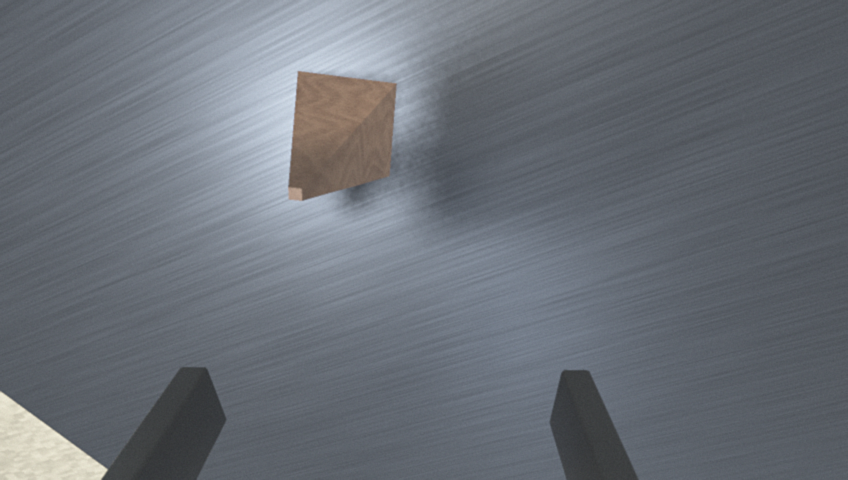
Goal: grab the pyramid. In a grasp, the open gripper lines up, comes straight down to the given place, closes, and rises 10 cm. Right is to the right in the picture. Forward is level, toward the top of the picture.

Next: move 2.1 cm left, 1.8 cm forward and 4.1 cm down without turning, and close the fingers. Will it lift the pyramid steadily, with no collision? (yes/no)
no

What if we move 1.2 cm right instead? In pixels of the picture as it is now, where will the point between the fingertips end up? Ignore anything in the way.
(436, 393)

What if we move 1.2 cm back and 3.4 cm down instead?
(397, 333)

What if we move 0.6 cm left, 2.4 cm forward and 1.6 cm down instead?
(362, 273)
